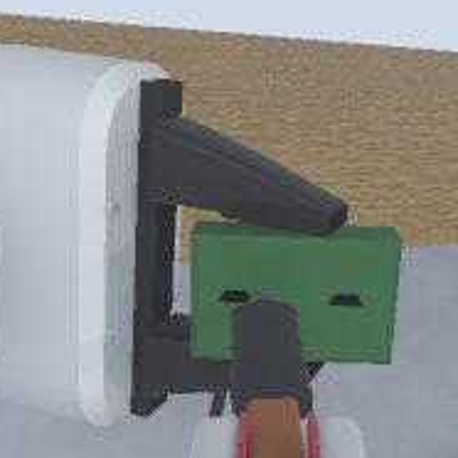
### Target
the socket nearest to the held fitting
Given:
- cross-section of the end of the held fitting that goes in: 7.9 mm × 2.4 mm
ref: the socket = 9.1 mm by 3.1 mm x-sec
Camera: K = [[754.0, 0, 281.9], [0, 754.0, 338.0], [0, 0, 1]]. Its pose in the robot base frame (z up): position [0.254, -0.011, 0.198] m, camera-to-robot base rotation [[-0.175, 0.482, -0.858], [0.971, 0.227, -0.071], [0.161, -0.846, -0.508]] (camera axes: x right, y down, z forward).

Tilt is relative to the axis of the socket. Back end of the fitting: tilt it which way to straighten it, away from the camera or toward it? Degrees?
Toward the camera, 3°
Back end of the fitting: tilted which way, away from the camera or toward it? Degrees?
Away from the camera, 3°
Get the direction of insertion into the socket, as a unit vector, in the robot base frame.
[-0.97, -0.15, -0.17]
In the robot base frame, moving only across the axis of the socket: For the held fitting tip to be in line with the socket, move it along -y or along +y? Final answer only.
-y
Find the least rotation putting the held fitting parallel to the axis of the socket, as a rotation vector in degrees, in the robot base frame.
[1, -3, -4]
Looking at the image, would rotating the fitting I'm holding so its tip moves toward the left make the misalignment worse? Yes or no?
Yes
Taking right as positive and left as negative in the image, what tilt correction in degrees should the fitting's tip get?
4°
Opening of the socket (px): [235, 296]
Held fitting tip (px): [262, 299]
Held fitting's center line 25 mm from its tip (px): [266, 343]
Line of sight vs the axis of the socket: 19°
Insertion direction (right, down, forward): [0.00, -0.36, 0.93]
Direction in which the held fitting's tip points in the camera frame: [-0.06, -0.42, 0.90]
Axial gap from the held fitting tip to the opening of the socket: 2.2 mm
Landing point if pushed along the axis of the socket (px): [262, 296]
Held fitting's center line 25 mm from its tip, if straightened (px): [259, 336]
